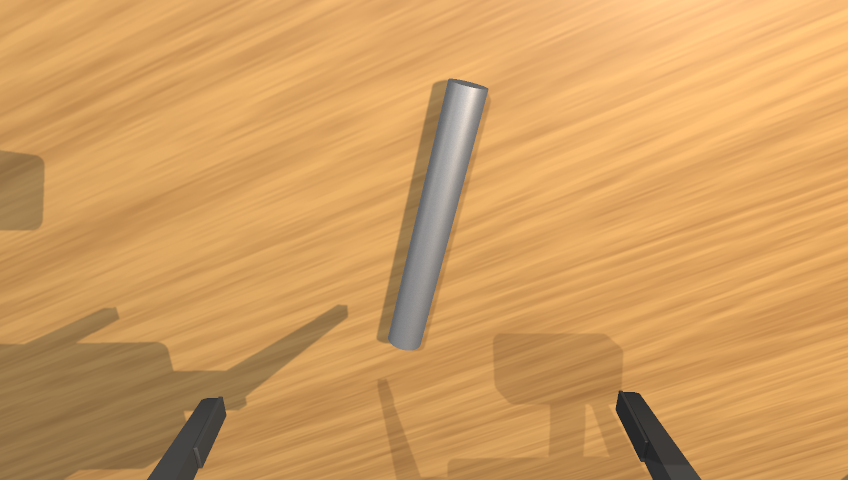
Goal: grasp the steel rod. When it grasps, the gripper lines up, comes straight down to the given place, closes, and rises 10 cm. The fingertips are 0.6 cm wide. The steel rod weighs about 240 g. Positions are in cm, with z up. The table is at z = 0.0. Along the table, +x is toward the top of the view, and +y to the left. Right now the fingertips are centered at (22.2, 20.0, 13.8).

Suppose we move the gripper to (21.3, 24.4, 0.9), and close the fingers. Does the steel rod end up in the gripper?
No.

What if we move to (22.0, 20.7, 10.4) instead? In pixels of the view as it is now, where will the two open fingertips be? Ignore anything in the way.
(241, 332) and (554, 328)

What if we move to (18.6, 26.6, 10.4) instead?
(72, 422) and (361, 418)

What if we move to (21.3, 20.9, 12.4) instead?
(214, 396) and (560, 391)

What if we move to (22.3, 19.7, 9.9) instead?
(276, 312) and (581, 308)

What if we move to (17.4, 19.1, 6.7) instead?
(324, 375) and (558, 372)

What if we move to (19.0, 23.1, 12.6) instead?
(145, 468) and (475, 463)

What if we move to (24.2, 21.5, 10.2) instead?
(202, 261) and (530, 257)
